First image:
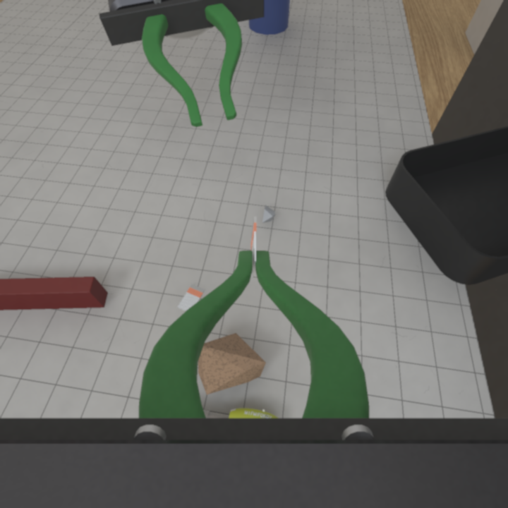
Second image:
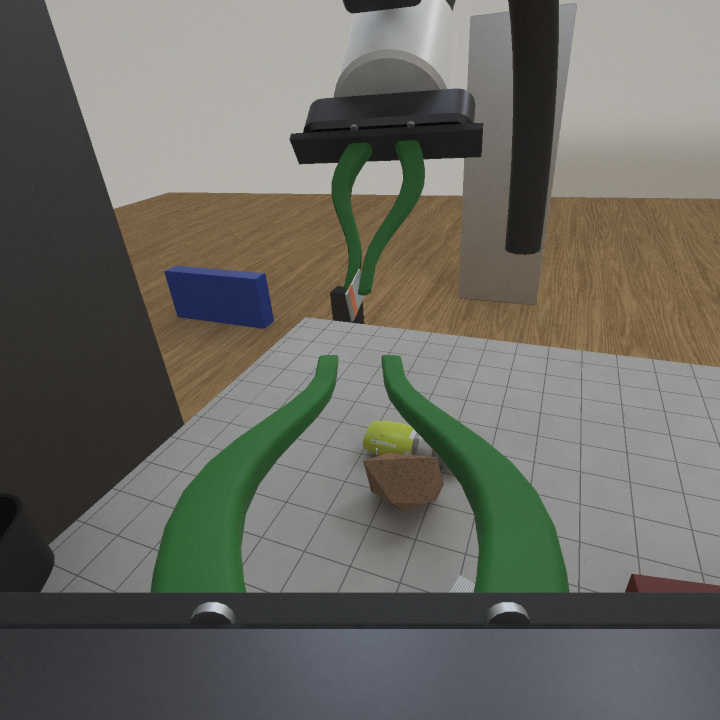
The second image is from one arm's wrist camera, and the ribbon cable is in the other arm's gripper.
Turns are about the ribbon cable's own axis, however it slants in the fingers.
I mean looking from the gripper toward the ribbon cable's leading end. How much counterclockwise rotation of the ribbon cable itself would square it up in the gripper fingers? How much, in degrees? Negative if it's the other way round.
6.0
